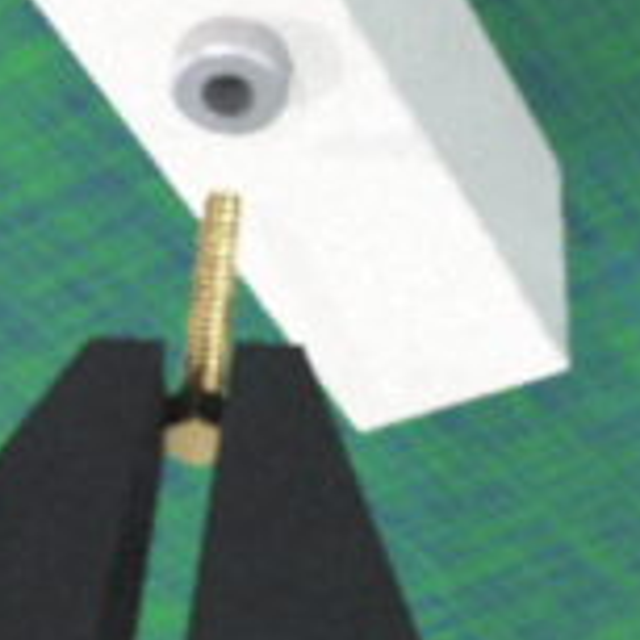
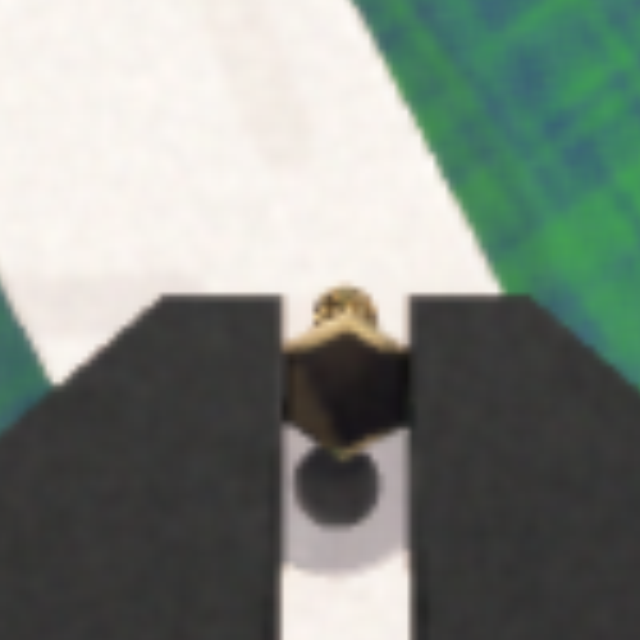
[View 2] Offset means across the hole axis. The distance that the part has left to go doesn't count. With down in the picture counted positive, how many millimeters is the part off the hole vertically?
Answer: -7.9 mm
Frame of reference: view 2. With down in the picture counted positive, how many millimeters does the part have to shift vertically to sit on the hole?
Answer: 7.9 mm
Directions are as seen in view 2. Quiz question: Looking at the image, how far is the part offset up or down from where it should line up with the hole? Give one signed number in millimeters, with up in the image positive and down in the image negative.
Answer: +7.9 mm
